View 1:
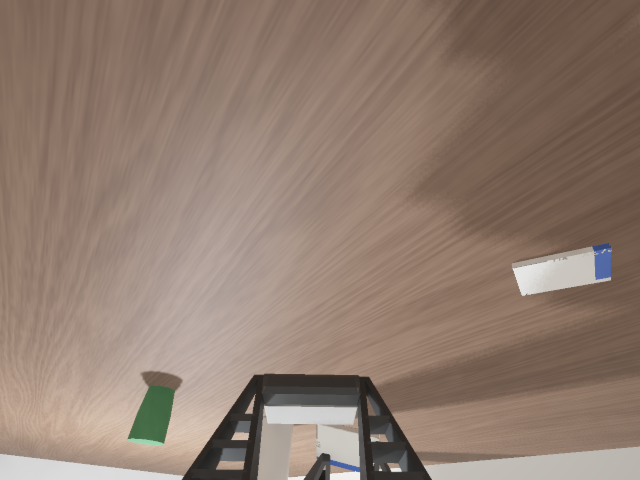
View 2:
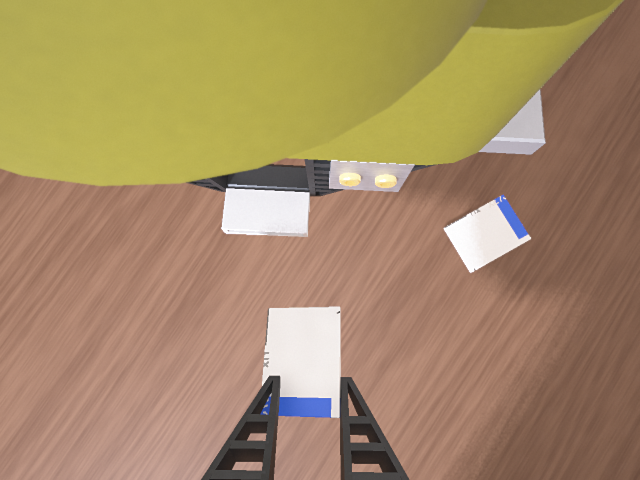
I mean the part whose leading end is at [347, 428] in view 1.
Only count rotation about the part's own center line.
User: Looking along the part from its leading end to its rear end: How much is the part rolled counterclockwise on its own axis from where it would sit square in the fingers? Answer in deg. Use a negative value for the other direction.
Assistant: -14
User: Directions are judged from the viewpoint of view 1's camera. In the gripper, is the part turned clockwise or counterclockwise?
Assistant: Clockwise
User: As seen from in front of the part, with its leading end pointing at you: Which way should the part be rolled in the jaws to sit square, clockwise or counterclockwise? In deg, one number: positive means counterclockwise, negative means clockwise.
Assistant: 14
